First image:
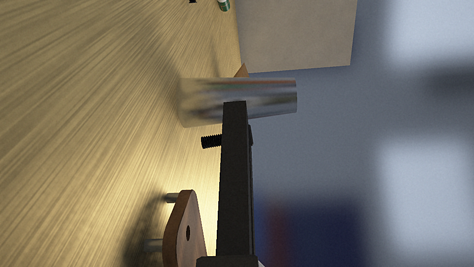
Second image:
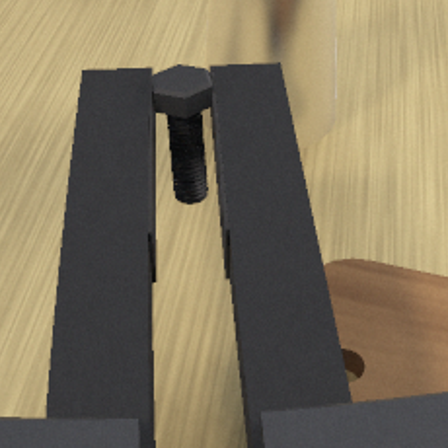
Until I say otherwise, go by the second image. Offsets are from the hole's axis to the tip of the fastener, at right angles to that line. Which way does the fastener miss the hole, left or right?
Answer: left
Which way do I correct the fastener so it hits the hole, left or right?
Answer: right
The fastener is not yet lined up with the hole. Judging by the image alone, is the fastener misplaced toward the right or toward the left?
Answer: Toward the left
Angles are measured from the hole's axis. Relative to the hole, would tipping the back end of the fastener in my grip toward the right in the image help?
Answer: Yes
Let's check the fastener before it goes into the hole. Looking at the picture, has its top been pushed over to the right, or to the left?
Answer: Left
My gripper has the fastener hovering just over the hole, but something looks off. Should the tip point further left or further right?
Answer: Further left.
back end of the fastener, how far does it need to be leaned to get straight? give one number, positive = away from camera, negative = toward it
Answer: -5.2°
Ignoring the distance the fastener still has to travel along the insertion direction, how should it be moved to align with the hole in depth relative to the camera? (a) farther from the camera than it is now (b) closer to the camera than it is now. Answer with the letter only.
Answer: b
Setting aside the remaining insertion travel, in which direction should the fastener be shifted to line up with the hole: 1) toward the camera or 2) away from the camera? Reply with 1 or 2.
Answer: 1
